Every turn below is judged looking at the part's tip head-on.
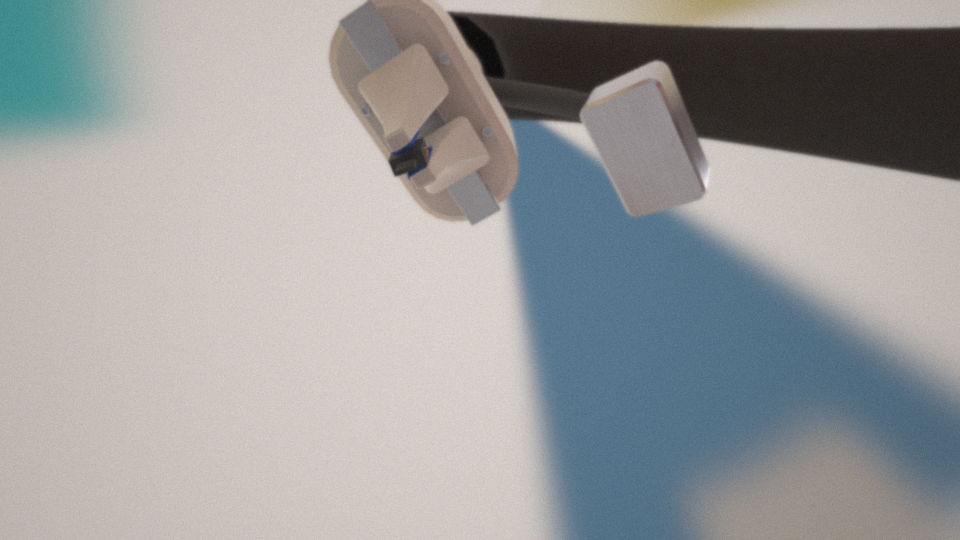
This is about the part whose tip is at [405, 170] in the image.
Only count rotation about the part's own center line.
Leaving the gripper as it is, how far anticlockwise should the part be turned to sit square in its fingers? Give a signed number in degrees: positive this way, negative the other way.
11.5
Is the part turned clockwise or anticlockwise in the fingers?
Clockwise
